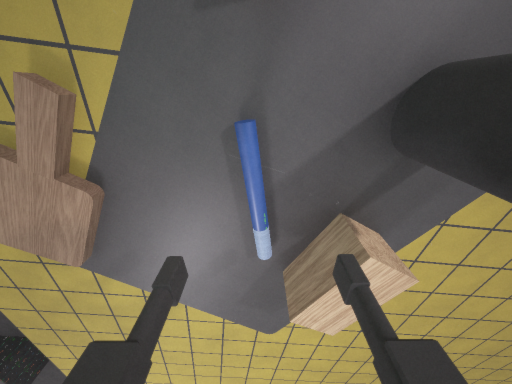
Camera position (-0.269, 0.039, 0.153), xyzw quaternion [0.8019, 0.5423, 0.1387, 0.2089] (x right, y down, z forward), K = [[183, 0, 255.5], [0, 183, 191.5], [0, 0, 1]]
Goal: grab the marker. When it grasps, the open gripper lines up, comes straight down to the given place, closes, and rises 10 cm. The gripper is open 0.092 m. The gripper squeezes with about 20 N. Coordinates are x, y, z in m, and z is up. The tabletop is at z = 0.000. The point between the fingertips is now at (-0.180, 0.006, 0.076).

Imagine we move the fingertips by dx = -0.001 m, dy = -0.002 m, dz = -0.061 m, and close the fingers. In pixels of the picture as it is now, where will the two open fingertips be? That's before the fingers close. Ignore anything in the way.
(205, 209) and (306, 208)

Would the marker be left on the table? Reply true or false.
true

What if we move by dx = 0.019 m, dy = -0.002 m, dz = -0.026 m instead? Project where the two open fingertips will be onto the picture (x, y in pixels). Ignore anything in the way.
(208, 254) and (324, 252)

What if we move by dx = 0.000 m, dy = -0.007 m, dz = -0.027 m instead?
(189, 239) and (311, 237)

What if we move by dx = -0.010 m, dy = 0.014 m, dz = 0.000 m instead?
(198, 249) and (356, 247)

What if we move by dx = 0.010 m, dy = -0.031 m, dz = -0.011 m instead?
(161, 273) and (288, 271)

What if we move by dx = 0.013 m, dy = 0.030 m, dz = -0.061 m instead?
(244, 211) and (345, 209)

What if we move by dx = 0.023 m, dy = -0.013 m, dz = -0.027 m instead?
(199, 260) and (311, 259)

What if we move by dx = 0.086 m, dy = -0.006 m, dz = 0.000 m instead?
(236, 332) and (346, 331)

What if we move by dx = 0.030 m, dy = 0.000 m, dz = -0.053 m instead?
(222, 239) and (319, 237)
